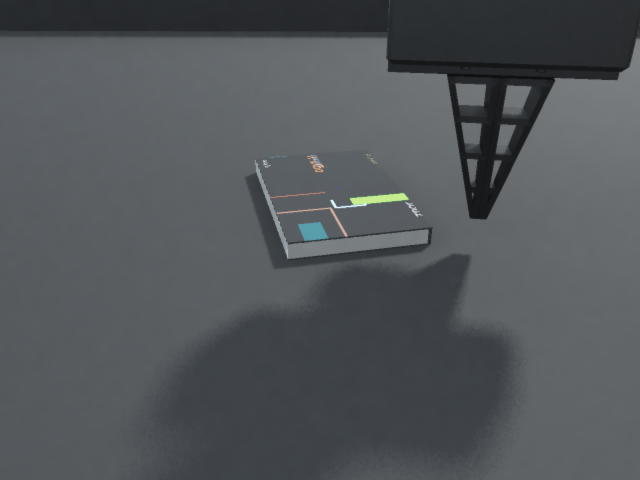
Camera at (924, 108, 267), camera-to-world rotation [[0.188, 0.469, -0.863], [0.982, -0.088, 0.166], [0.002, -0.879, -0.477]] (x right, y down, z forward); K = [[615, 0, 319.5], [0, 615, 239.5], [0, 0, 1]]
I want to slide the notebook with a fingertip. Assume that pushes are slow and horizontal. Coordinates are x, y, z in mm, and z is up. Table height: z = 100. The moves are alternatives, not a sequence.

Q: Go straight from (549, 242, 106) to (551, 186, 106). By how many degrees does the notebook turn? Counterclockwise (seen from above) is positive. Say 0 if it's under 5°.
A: 24

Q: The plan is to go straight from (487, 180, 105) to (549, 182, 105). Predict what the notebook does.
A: It slides along with almost no turn.

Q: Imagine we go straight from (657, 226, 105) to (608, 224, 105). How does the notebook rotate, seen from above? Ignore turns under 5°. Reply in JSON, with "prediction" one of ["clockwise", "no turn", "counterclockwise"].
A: {"prediction": "counterclockwise"}

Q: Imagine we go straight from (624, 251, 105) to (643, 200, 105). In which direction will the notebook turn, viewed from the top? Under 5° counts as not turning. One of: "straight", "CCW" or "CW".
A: CW
